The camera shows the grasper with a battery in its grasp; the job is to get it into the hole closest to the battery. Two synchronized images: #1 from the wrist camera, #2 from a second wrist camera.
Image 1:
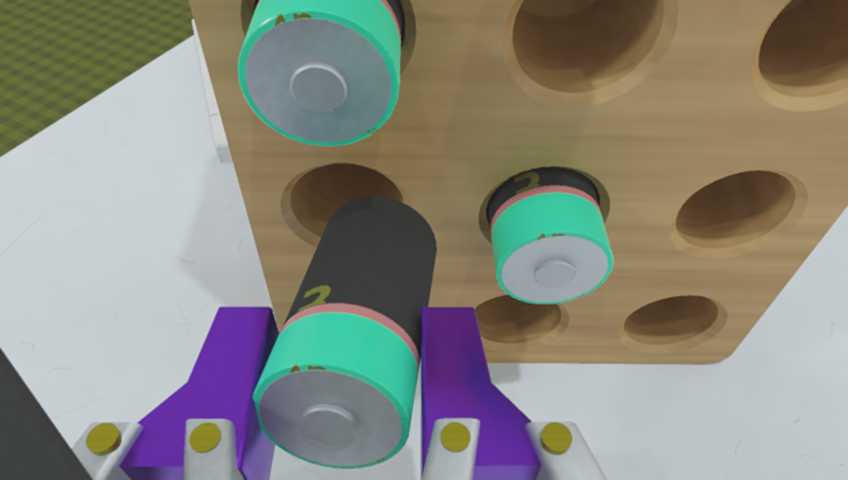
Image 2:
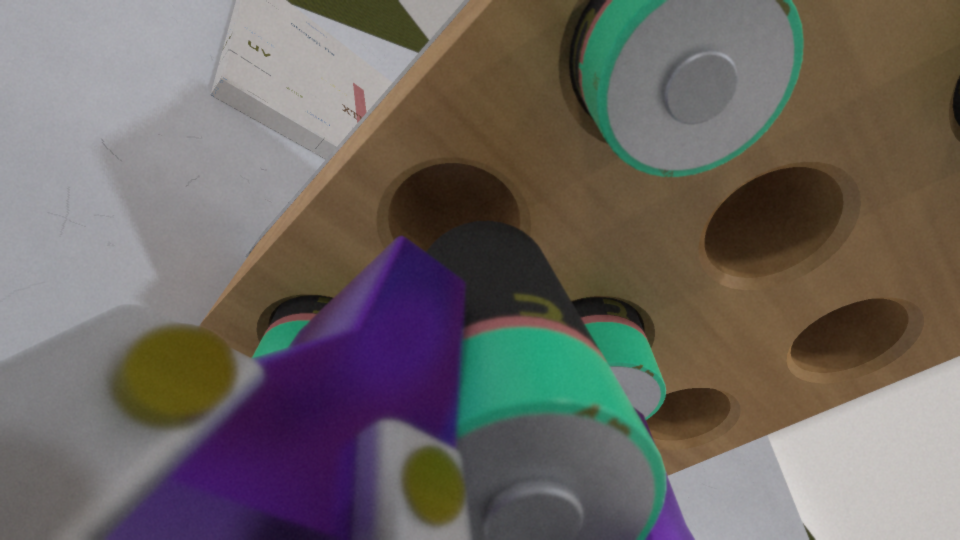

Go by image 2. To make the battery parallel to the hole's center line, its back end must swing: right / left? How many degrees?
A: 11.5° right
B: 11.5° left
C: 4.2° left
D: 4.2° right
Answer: C
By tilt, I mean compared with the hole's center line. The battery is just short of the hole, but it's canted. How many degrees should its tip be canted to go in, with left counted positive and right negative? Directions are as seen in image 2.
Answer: -4.2°
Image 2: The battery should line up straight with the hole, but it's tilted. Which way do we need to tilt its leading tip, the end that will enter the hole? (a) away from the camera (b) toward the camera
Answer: b
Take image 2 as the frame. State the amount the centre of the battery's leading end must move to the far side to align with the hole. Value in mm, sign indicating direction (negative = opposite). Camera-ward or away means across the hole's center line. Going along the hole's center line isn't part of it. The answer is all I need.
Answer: -5.6
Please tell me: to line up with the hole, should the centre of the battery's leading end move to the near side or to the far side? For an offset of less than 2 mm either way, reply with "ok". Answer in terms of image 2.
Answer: near side
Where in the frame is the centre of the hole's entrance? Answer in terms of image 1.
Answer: (347, 212)
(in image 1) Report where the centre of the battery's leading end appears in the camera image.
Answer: (380, 244)
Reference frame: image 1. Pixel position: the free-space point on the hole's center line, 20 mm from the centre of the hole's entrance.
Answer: (340, 278)
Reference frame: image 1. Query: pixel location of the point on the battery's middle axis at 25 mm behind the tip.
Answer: (359, 317)
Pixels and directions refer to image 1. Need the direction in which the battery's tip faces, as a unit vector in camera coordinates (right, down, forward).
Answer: [0.10, -0.57, 0.82]
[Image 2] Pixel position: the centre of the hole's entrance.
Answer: (454, 229)
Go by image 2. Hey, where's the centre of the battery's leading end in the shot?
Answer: (483, 283)
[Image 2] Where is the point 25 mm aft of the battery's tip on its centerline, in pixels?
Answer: (499, 358)
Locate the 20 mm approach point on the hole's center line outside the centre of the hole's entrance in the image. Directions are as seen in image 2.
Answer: (448, 293)
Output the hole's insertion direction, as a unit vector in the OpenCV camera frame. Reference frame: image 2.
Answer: [-0.01, -0.60, 0.80]
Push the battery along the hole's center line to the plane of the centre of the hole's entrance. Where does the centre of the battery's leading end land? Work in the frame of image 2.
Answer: (483, 253)
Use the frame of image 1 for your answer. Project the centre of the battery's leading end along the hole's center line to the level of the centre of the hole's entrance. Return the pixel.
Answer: (382, 212)
